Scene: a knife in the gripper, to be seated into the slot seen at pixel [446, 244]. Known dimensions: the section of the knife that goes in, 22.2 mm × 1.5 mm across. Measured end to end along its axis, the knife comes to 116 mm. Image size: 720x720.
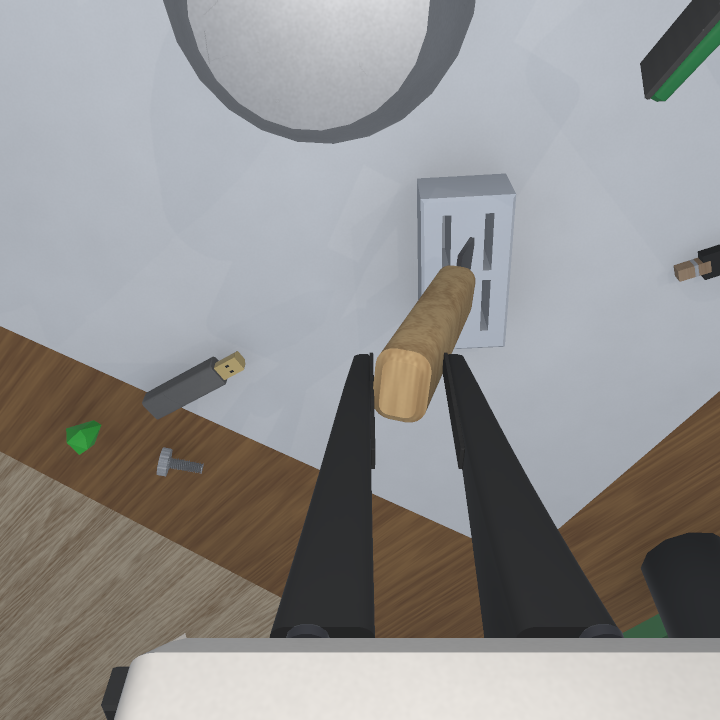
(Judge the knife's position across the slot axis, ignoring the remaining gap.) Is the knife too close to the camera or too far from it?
Too close

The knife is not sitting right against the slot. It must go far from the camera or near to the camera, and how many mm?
Far from the camera, by 0.8 mm.

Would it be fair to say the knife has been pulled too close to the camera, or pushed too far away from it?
pulled

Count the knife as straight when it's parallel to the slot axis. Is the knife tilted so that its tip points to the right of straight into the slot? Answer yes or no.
yes

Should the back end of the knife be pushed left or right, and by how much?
Right, 11°

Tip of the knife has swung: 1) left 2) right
2

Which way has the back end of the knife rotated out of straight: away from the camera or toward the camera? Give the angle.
Toward the camera, 17°

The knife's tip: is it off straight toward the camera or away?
Away, by 17°.

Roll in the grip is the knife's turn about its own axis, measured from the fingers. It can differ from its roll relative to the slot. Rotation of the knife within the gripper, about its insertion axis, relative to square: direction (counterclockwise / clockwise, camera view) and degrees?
clockwise, 5°

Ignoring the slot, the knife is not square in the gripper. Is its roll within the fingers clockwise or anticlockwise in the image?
Clockwise

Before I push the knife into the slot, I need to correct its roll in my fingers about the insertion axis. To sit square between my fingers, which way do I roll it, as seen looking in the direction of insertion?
Counterclockwise

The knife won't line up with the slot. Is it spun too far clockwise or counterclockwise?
It's spun 6° too far clockwise.

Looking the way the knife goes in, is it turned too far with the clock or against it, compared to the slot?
With it

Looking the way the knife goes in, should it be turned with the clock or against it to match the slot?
Against it

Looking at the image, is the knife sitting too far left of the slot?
No

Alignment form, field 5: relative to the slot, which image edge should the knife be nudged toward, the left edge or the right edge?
Left edge

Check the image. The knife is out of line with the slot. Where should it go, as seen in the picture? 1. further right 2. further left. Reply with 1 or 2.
2
